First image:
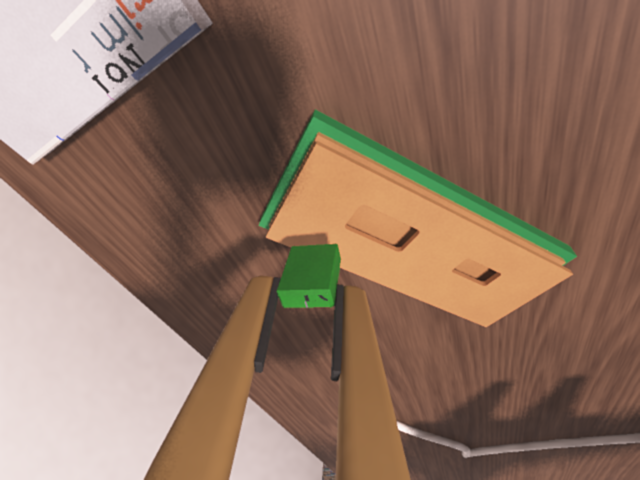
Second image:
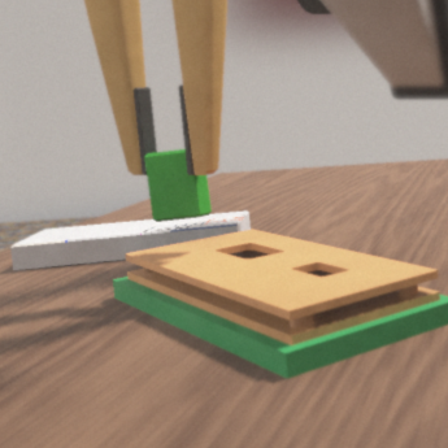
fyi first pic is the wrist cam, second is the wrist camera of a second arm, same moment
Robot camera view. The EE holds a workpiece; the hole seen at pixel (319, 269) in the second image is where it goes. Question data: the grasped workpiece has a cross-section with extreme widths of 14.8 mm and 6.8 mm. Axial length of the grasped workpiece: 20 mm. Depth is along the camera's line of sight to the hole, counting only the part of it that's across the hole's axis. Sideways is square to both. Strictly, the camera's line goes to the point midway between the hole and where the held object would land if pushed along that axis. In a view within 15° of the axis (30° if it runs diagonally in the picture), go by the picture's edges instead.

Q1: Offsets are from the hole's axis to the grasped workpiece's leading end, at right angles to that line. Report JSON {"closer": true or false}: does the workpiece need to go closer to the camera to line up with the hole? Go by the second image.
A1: {"closer": true}
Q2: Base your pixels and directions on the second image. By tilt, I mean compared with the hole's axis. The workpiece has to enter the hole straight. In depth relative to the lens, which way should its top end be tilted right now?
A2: Toward the lens
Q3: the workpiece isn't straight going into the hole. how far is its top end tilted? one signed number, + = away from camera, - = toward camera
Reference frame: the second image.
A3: +5°
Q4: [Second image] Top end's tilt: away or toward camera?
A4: away
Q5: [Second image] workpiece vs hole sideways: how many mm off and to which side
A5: 33.6 mm, left
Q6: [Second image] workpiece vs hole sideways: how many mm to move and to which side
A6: 33.6 mm, right
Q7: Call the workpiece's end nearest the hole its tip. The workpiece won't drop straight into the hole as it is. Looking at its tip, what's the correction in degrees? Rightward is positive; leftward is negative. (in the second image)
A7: -2°
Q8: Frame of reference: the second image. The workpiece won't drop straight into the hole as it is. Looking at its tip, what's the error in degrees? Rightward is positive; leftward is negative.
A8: +2°
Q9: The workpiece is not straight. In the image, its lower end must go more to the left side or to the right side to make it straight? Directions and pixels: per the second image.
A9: left
